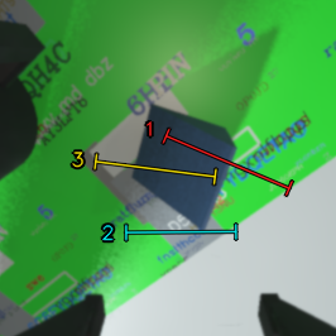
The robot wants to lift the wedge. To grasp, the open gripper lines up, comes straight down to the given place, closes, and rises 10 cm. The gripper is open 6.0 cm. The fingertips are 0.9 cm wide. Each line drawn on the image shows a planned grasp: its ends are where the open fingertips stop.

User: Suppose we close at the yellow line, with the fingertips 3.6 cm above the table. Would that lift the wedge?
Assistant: No.
